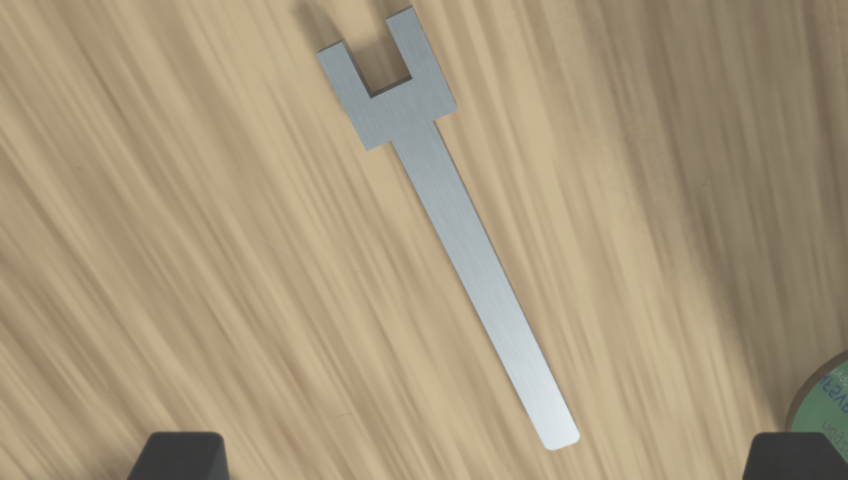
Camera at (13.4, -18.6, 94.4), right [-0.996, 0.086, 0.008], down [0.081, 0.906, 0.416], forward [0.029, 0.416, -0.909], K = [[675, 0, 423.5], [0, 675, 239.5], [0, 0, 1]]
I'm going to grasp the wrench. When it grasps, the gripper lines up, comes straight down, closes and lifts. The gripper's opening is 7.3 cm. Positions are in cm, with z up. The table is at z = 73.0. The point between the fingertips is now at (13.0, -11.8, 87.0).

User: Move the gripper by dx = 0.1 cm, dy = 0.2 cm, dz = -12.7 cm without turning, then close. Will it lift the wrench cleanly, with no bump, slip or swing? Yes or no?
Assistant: No
